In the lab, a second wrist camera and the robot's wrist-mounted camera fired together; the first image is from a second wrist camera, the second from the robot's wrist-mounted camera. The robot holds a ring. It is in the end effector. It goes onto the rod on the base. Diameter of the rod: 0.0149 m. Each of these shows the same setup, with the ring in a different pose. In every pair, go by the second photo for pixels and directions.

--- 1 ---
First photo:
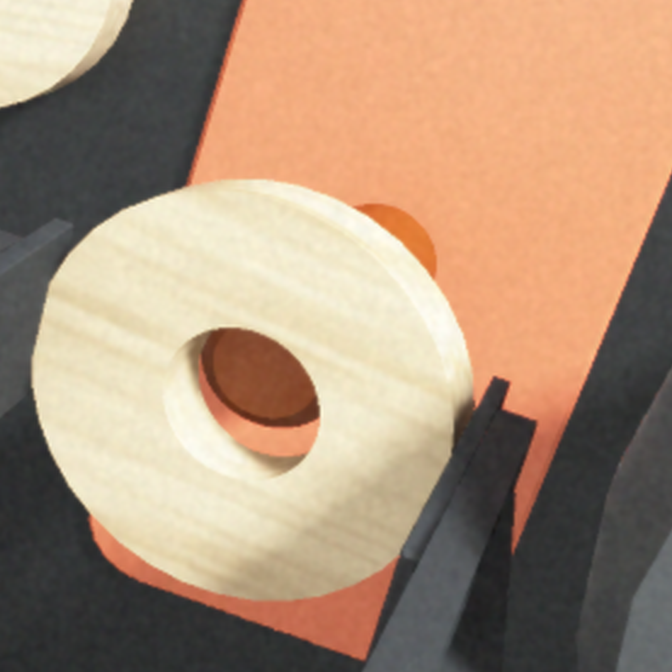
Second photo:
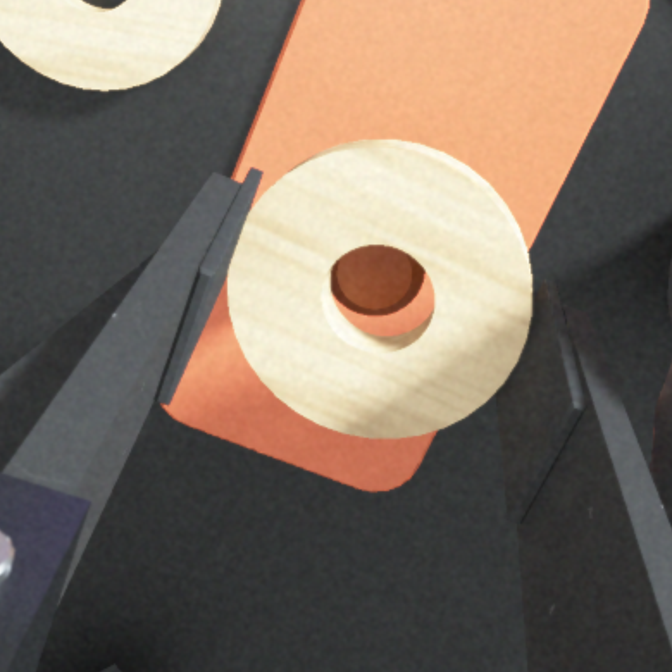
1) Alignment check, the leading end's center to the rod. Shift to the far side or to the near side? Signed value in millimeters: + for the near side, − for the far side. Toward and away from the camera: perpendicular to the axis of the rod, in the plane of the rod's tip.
0.6

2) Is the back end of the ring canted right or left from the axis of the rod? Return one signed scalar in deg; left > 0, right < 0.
6

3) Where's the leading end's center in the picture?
[384, 284]

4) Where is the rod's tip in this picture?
[374, 274]

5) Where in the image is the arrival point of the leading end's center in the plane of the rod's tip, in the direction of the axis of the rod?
[384, 278]

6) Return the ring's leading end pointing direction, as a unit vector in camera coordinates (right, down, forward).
[0.08, -0.30, 0.95]

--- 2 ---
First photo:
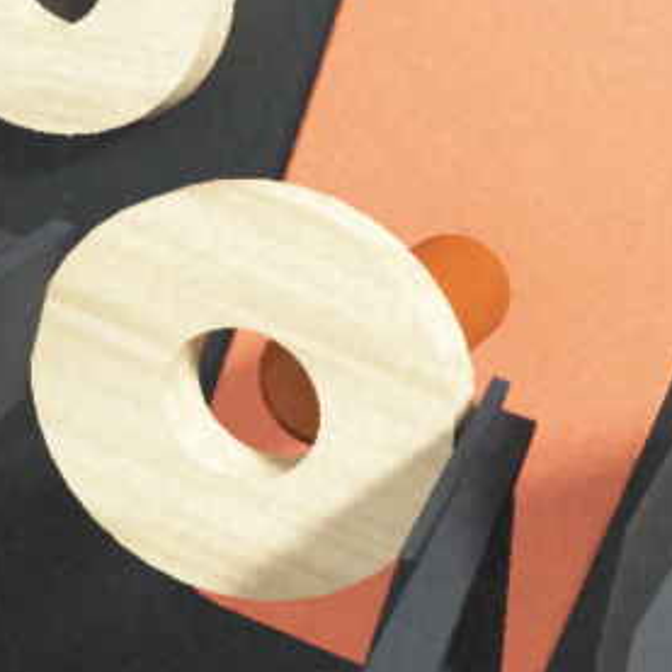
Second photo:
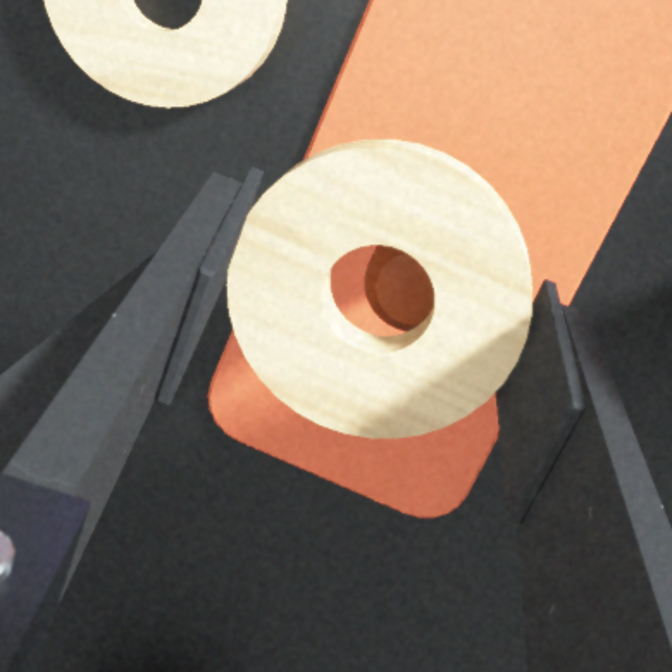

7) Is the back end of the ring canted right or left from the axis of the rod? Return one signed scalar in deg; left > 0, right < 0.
0

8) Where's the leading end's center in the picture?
[384, 284]

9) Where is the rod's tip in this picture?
[413, 289]

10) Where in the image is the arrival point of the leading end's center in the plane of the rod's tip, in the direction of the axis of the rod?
[385, 281]

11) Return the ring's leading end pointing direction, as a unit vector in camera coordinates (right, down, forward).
[0.07, -0.31, 0.95]

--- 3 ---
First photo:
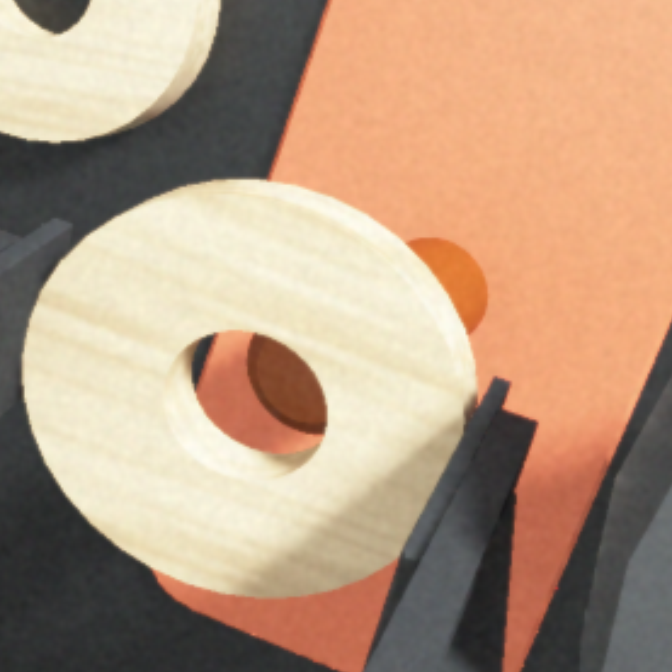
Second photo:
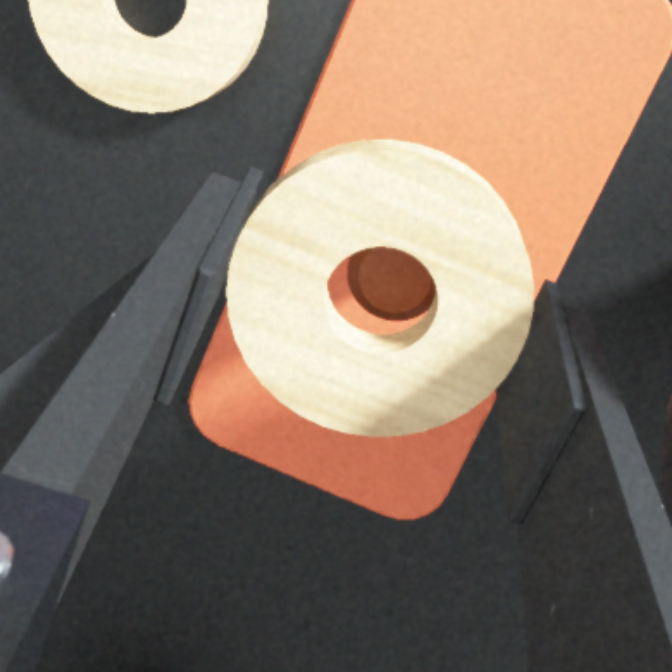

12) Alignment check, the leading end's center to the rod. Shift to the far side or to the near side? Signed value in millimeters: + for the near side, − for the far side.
-0.3

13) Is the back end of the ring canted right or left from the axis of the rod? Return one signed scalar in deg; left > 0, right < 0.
-5

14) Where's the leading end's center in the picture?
[381, 283]

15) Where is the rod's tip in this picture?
[394, 277]

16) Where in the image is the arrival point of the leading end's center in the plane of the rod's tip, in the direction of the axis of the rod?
[385, 273]

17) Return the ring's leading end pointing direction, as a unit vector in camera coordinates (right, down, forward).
[-0.03, -0.35, 0.94]
